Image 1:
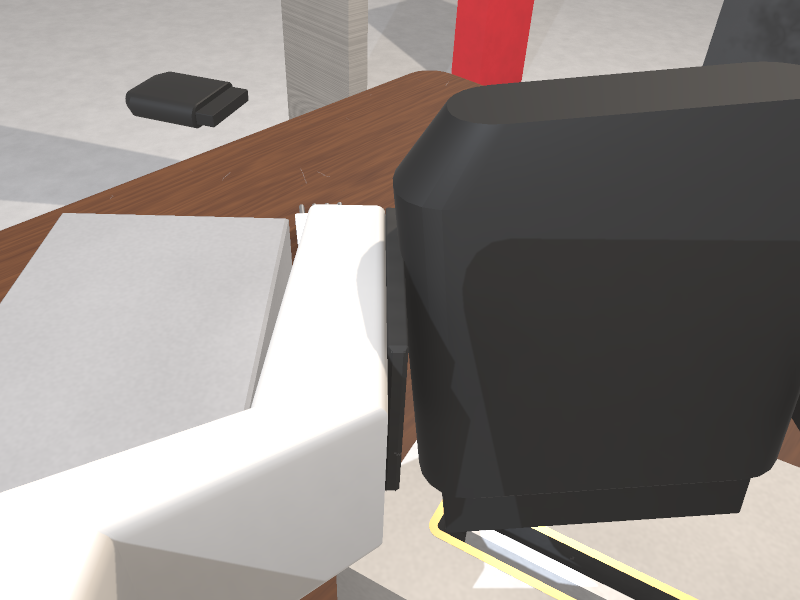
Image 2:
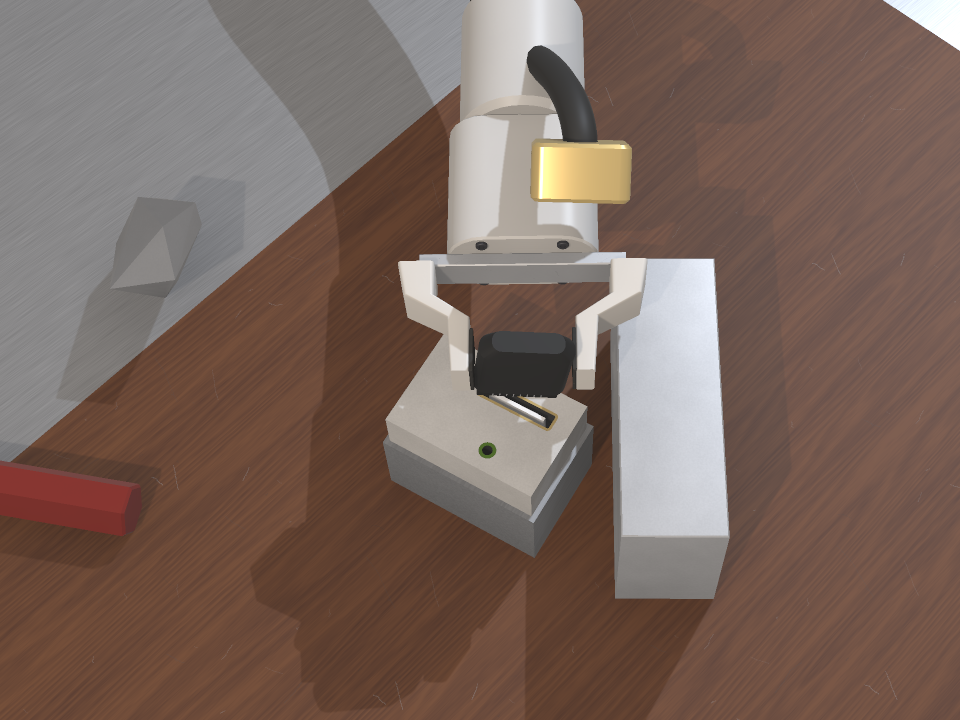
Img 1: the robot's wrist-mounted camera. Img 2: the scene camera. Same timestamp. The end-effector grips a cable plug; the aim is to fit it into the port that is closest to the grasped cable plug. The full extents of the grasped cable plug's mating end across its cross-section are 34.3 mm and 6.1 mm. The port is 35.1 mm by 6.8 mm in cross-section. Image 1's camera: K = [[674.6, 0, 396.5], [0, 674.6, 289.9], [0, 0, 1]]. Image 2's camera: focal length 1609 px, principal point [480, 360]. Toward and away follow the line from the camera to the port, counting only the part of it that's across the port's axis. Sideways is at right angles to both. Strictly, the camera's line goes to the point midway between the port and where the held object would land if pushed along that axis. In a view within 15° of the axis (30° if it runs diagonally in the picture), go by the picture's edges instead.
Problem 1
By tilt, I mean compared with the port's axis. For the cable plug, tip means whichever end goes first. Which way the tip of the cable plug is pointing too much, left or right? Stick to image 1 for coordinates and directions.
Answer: It points too much to the right.

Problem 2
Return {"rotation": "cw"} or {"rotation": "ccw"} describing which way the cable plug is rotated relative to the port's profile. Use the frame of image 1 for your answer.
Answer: {"rotation": "ccw"}

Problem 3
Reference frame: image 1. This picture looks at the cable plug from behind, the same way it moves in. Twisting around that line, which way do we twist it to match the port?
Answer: Clockwise.

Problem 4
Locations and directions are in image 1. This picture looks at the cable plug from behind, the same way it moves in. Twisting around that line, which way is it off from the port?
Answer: Counterclockwise.
